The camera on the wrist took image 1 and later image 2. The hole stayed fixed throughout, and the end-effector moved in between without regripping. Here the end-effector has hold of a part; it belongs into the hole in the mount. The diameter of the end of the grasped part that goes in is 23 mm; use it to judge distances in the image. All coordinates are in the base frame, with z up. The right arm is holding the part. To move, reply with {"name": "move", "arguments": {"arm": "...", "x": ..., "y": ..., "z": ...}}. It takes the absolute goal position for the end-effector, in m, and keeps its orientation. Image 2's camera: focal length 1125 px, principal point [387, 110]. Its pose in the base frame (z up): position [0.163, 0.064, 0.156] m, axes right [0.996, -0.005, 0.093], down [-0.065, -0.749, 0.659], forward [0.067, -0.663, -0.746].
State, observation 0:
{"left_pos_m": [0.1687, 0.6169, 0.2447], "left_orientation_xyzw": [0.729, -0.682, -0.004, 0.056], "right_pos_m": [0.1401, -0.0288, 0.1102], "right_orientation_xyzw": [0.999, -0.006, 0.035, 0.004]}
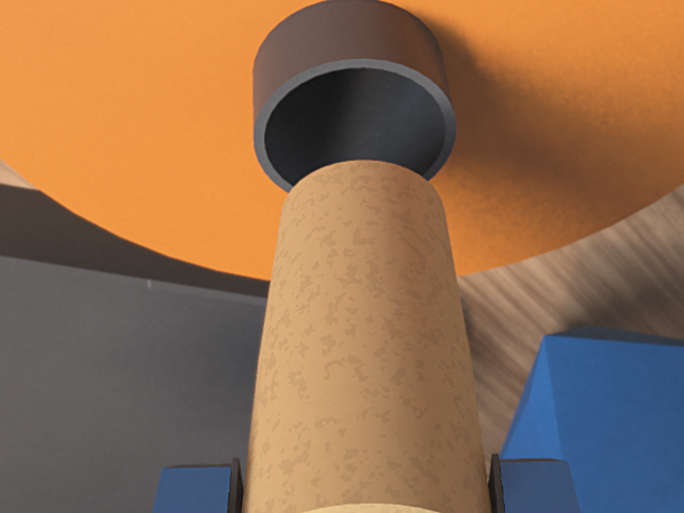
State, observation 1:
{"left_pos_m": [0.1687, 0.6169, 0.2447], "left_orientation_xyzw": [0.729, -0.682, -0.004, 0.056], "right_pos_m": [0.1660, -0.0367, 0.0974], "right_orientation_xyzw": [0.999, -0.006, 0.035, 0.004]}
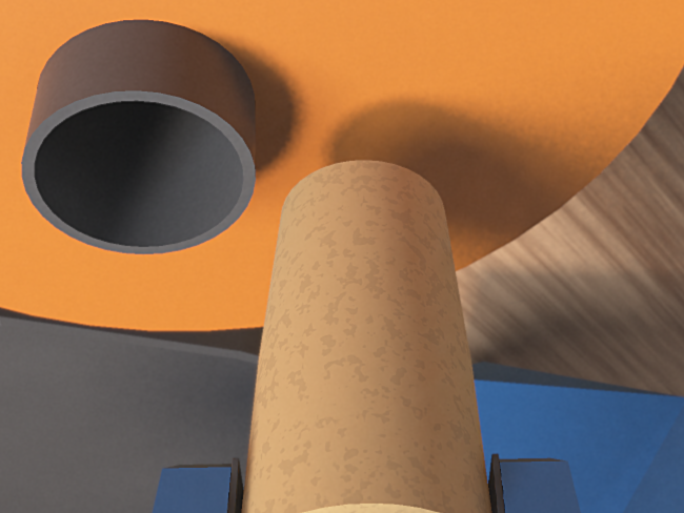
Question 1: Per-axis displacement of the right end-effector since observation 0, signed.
[0.0259, -0.0079, -0.0128]
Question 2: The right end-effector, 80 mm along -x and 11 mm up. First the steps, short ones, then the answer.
Now at [0.1660, -0.0367, 0.0974]
Move by [-0.0800, 0.0000, 0.0110]
x: 0.1660 - 0.0800 = 0.0860
y: -0.0367 + 0.0000 = -0.0367
z: 0.0974 + 0.0110 = 0.1084
Answer: {"name": "move", "arguments": {"arm": "right", "x": 0.0860, "y": -0.0367, "z": 0.1084}}
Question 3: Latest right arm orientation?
[0.999, -0.006, 0.035, 0.004]
